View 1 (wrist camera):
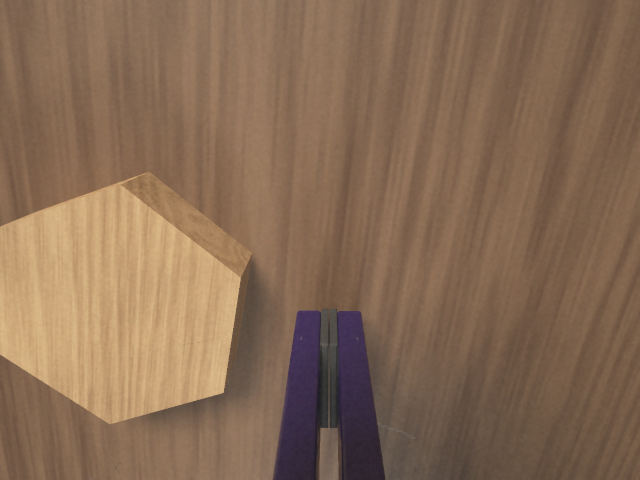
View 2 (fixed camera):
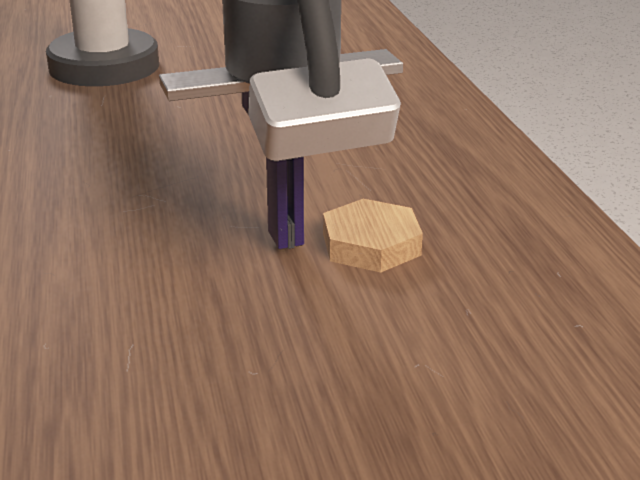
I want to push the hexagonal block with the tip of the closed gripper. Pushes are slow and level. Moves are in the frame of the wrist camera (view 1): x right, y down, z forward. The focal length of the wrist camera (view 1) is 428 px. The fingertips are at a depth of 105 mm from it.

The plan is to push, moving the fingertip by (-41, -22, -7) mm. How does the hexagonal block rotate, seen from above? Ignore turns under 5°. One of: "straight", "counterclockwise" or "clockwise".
counterclockwise

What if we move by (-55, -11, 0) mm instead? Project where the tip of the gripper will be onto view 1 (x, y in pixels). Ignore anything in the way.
(104, 303)
